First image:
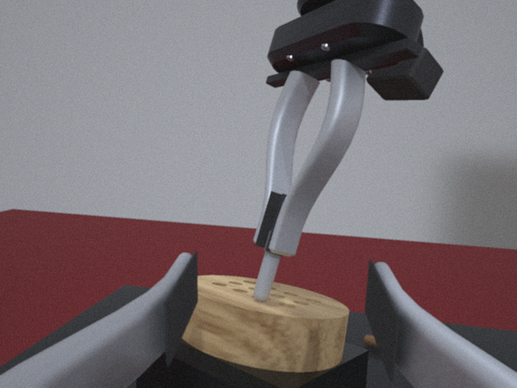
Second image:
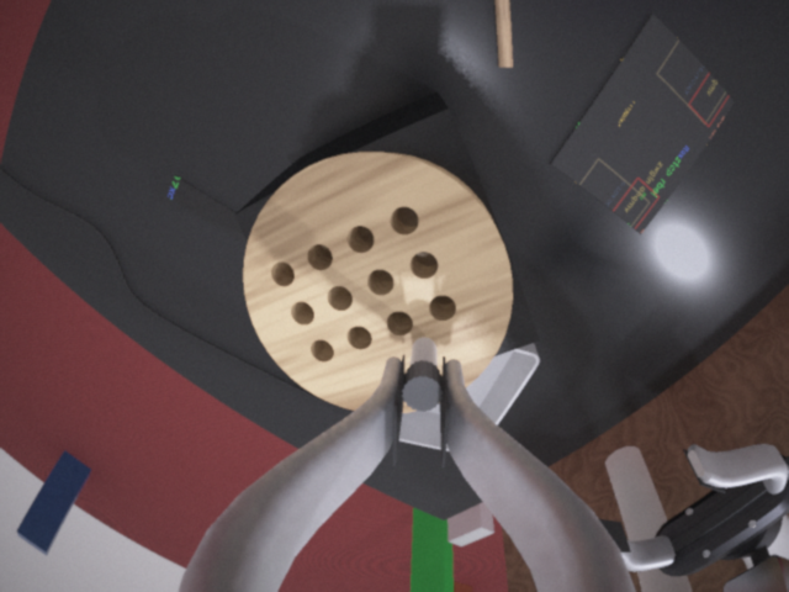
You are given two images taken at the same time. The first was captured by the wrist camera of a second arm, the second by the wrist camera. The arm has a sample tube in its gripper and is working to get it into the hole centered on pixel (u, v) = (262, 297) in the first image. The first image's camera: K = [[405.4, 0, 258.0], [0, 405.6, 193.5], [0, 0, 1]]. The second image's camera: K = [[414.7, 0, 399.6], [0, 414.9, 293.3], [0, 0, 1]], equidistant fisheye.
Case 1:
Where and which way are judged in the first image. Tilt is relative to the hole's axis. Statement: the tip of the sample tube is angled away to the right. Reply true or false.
false

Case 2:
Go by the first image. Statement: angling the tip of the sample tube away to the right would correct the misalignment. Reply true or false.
true

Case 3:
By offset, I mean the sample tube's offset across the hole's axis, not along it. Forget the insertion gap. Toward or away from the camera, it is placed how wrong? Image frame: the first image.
Too much toward the camera

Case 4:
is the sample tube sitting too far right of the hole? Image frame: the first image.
no

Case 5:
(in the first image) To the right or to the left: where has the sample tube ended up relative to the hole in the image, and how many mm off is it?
To the left, 1.7 mm

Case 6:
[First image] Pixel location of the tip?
(259, 301)

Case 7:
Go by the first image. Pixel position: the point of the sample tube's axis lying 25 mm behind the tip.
(271, 259)

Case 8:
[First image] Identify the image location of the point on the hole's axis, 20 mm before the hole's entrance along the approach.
(268, 265)

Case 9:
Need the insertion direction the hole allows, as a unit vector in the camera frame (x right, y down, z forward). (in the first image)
[-0.17, 0.98, -0.05]

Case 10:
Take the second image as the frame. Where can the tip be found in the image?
(424, 345)

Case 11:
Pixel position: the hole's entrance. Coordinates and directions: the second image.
(399, 323)

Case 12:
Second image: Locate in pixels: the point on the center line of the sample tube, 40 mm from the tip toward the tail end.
(422, 392)

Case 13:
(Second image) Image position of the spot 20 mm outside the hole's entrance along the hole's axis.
(390, 346)

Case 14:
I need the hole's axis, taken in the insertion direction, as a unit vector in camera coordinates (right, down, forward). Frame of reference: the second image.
[0.15, -0.32, 0.94]

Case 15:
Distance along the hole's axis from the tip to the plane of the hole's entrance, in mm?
0.3 mm

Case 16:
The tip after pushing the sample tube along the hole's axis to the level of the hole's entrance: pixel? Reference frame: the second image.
(424, 345)

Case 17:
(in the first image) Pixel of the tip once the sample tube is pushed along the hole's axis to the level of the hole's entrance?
(259, 301)

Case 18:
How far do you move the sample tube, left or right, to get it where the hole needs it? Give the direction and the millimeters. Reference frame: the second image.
11.4 mm left

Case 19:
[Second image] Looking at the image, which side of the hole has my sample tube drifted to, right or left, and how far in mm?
Right, 11.4 mm

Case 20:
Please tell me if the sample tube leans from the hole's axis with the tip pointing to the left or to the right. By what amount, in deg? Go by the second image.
left, 3°

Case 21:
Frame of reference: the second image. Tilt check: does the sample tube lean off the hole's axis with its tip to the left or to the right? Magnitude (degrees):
left, 3°
